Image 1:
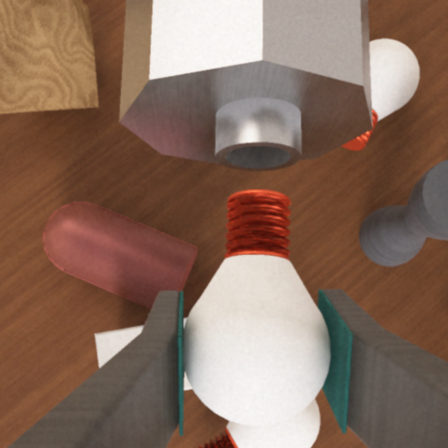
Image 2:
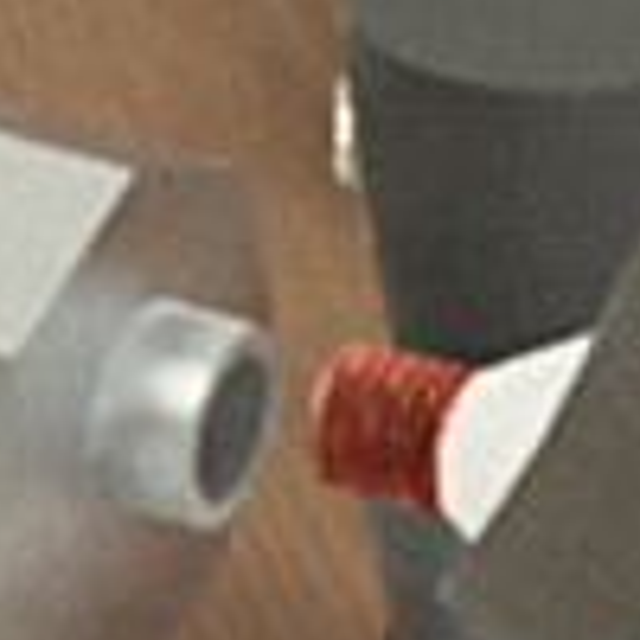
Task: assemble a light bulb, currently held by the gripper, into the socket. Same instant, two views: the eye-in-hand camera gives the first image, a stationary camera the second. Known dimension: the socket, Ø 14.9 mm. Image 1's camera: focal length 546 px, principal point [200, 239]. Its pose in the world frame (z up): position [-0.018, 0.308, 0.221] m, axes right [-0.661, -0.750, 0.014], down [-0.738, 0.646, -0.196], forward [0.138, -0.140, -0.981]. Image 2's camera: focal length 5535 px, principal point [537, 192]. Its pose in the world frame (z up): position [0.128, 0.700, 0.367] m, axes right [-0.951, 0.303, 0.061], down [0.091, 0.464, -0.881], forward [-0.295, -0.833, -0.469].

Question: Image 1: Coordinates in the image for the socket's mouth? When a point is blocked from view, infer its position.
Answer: [257, 157]

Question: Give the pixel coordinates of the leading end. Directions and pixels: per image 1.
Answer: [258, 199]

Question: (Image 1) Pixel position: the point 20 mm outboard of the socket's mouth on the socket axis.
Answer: [257, 243]

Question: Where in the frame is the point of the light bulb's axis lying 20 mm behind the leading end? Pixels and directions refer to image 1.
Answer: [256, 291]

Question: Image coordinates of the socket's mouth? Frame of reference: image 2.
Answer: [232, 428]

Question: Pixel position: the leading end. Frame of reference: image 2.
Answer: [341, 414]

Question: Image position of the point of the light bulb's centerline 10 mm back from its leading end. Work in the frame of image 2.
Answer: [436, 437]

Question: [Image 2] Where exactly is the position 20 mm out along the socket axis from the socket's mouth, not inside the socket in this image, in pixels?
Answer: [423, 485]

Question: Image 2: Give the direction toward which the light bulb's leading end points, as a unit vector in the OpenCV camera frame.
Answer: [-0.89, -0.20, 0.40]

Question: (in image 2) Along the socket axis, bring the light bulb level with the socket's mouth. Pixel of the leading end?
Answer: [232, 381]

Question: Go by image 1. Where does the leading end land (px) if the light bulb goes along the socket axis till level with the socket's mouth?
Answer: [258, 149]

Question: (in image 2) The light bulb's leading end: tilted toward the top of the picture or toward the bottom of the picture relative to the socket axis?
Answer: Down

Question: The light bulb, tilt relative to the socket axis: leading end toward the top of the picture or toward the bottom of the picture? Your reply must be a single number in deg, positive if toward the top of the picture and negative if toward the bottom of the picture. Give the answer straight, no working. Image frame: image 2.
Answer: -2

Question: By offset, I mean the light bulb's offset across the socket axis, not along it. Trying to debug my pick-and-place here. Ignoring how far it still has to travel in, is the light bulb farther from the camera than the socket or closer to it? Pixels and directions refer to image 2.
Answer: Closer

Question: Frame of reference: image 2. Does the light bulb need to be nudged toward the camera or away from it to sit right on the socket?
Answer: Away from it

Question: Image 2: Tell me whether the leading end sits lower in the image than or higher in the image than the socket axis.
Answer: Higher

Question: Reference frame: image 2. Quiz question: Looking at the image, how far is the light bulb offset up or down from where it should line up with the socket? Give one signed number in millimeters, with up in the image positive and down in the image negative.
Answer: +4 mm

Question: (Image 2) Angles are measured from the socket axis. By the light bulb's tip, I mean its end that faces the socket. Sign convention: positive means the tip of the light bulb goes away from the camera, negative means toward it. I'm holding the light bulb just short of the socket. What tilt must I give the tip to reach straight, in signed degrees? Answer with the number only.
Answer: -3

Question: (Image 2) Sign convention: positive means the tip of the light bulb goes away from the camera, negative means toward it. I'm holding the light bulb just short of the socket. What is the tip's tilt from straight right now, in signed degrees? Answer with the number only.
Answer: 3

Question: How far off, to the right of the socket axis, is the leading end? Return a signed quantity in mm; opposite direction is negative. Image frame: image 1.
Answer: 0
